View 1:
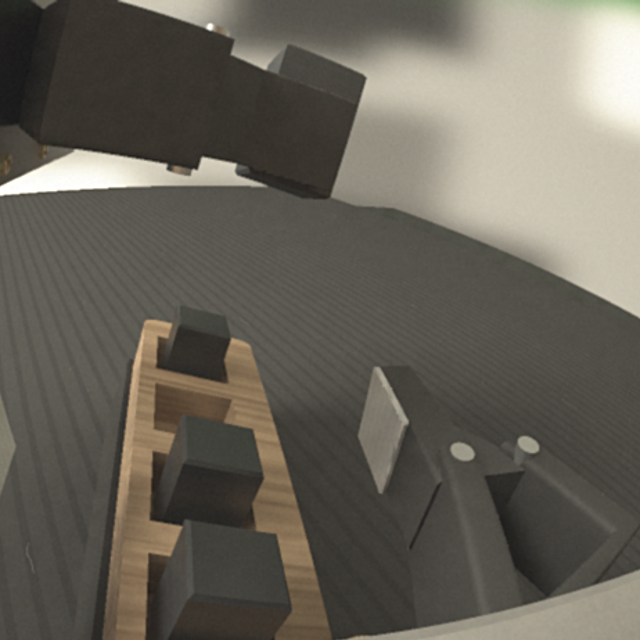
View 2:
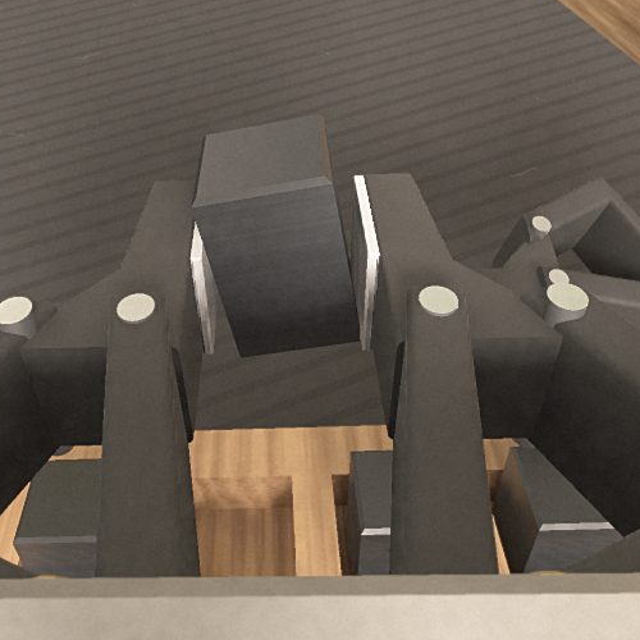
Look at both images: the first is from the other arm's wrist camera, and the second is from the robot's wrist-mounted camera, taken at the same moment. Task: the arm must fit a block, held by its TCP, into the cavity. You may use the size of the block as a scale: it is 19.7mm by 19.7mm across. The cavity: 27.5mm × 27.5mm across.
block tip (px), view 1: (278, 186)
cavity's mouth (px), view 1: (196, 413)
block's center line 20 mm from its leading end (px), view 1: (302, 110)
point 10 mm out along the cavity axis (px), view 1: (205, 387)
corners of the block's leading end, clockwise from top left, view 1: (237, 175), (250, 172), (324, 199), (302, 198)
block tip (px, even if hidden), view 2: (299, 310)
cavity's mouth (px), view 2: (237, 530)
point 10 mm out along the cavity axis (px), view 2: (234, 508)
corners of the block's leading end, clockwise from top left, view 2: (250, 282), (346, 268), (357, 341), (247, 356)
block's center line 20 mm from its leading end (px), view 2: (276, 217)
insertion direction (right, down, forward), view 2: [0.05, 0.82, 0.57]
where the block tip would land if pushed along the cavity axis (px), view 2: (303, 535)
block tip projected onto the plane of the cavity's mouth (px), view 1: (193, 441)

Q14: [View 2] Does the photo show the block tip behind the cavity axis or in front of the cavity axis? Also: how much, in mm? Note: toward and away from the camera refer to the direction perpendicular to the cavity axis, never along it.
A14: in front, 2.4 mm

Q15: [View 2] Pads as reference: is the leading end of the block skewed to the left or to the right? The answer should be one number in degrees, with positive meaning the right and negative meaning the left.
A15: 10

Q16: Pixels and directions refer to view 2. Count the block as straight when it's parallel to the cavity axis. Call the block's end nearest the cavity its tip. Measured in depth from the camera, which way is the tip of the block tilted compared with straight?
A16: Toward the camera

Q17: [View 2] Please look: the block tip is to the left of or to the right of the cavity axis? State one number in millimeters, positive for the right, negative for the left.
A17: 15.6

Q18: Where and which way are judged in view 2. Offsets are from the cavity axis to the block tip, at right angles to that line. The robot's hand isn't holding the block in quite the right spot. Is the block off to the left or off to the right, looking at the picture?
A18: It's off to the right.

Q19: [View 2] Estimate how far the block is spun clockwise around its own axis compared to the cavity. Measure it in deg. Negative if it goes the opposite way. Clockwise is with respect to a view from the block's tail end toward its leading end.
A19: 1

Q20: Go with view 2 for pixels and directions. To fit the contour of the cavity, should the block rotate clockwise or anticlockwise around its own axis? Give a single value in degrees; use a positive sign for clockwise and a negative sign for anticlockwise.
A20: -1

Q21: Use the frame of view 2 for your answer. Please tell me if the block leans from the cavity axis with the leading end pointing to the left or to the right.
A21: right

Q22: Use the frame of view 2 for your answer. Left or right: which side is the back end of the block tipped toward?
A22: Left
